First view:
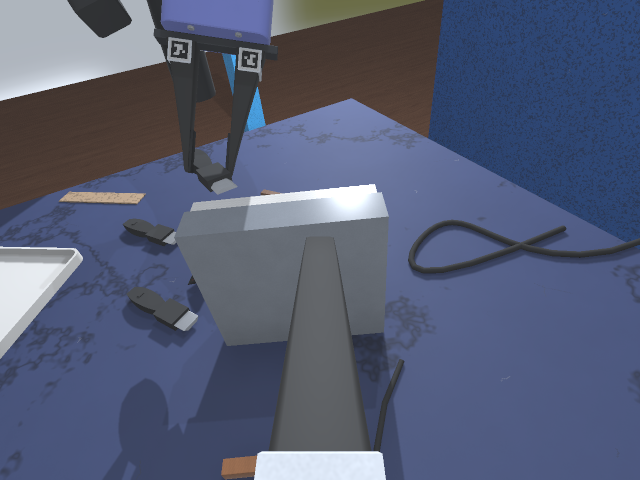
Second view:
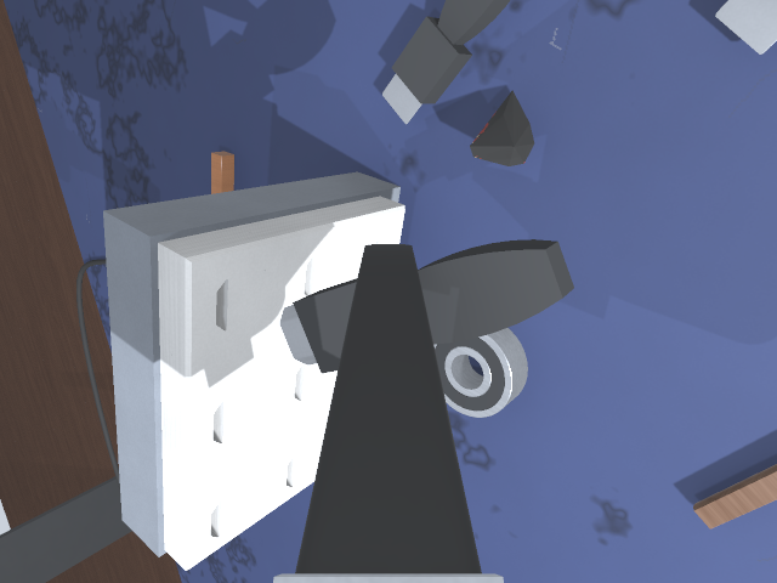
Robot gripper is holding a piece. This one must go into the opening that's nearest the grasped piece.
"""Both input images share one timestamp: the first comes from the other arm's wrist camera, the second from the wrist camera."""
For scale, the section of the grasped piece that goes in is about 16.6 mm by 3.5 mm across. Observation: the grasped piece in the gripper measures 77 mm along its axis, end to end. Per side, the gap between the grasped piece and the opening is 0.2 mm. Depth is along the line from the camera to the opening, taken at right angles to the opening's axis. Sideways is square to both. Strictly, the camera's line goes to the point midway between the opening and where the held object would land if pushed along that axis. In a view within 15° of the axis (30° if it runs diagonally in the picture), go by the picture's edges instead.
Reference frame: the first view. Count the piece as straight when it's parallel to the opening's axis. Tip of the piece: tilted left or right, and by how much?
Right by 30°

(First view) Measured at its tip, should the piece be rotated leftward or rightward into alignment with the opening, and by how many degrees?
Leftward, 30°

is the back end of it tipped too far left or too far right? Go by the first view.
left

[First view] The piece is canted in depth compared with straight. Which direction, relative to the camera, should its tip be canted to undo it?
Away from the camera

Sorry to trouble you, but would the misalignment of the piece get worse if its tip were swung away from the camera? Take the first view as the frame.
No

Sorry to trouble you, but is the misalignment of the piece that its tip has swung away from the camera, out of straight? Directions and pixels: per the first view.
No

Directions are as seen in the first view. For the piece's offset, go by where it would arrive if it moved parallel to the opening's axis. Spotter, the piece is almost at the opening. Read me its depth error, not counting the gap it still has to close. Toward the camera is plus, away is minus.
-1.1 mm

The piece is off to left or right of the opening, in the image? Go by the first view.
Left
